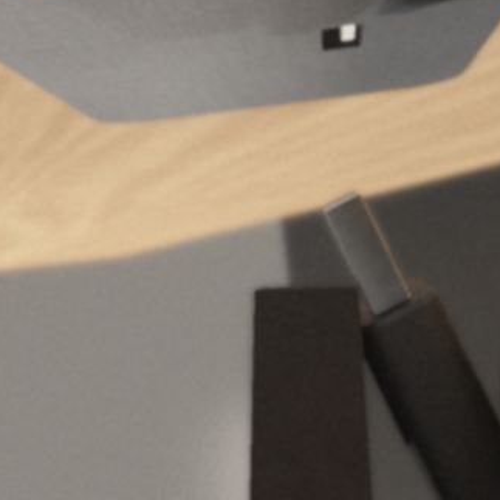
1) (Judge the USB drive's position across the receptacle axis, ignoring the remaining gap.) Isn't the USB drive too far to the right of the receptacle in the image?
No

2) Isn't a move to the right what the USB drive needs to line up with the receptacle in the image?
Yes

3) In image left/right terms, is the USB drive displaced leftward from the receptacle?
Yes

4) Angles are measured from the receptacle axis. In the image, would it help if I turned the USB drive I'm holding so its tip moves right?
Yes

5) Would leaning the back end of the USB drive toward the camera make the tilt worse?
No

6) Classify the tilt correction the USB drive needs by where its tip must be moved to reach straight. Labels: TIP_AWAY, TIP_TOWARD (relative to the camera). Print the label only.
TIP_AWAY
